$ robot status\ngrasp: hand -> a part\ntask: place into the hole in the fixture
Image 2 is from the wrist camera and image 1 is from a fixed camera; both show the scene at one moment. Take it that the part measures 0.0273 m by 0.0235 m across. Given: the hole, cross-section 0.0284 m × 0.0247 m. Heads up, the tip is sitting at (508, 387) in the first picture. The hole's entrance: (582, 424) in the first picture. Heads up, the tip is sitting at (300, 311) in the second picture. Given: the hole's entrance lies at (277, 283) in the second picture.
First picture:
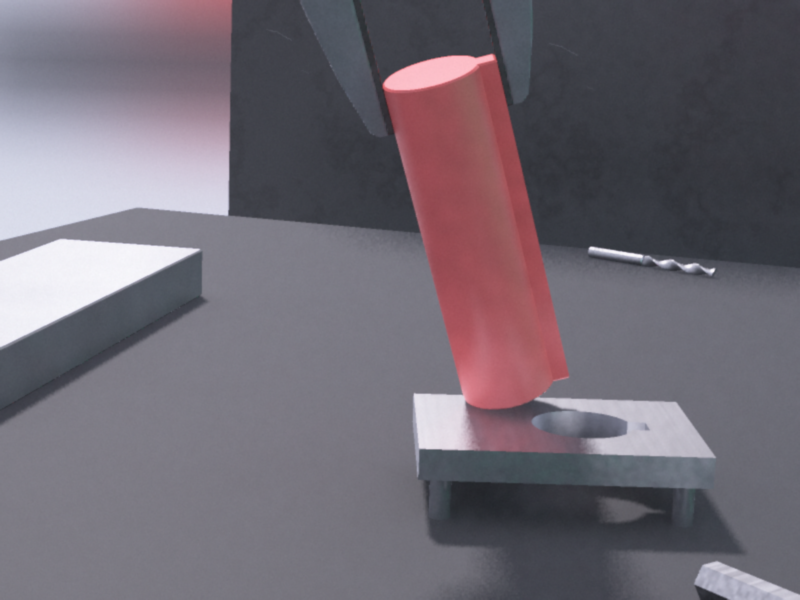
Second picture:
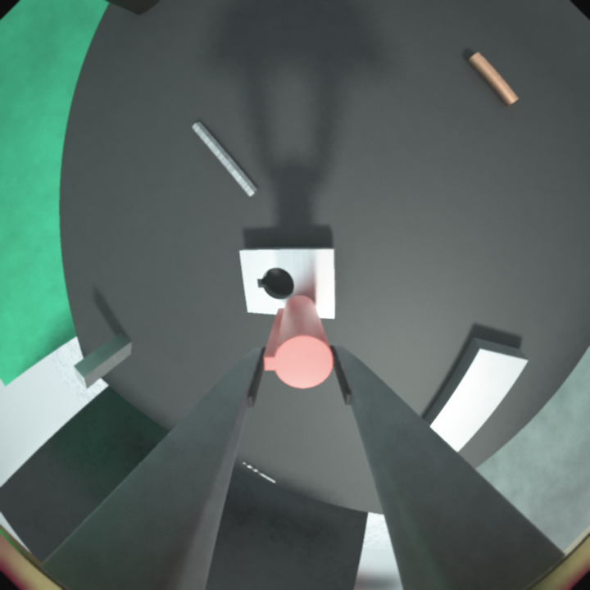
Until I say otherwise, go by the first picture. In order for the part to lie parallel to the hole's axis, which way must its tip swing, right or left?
left
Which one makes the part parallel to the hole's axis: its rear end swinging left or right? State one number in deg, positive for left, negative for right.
-15
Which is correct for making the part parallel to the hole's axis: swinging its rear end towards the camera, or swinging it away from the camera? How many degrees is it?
away, 14°
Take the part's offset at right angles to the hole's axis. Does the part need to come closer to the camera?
Yes.
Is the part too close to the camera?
No.
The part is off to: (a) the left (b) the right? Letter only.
a
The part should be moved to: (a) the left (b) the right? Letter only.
b
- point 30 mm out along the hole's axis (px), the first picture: (589, 303)
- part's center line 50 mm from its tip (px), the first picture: (464, 208)
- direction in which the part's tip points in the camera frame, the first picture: [0.24, 0.89, 0.39]
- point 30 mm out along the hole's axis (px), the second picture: (261, 300)
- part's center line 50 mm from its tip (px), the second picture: (301, 334)
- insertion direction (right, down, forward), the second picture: [0.28, -0.37, 0.89]
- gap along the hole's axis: 4 mm
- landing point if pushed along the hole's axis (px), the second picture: (301, 309)
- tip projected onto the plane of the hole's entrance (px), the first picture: (508, 402)
